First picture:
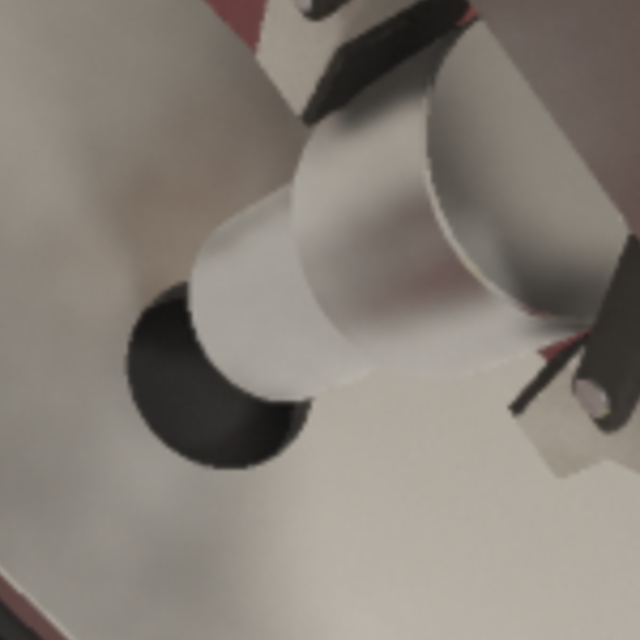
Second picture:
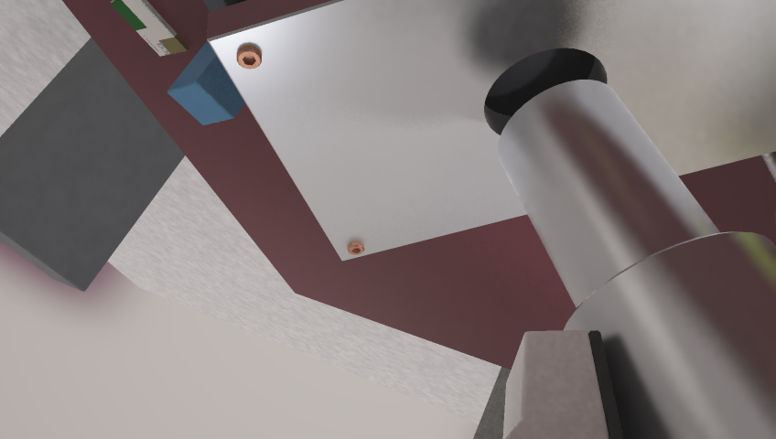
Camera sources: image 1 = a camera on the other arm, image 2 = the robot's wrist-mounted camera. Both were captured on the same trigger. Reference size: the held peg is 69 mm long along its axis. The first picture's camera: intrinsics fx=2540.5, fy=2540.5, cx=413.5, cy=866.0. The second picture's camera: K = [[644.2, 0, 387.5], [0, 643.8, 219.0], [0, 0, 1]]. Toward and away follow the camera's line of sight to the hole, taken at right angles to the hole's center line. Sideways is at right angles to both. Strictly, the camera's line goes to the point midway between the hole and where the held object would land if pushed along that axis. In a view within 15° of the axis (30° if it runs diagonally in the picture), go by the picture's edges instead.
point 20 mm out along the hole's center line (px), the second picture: [573, 170]
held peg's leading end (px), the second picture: [558, 132]
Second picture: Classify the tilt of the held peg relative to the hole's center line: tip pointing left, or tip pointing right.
left
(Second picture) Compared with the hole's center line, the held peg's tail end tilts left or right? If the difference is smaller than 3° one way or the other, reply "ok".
right
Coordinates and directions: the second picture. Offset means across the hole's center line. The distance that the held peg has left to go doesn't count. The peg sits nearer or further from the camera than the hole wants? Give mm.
Nearer, 5.6 mm.
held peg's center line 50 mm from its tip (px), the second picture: [706, 368]
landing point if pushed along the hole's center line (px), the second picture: [538, 80]
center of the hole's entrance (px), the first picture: [221, 373]
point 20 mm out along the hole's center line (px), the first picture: [271, 327]
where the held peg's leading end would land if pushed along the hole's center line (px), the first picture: [241, 340]
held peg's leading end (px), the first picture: [277, 305]
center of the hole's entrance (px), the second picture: [545, 98]
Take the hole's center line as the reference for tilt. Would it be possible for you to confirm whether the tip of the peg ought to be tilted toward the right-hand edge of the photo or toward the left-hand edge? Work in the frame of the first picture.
It ought to be tilted toward the right-hand edge.
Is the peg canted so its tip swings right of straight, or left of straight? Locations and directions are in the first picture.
Left
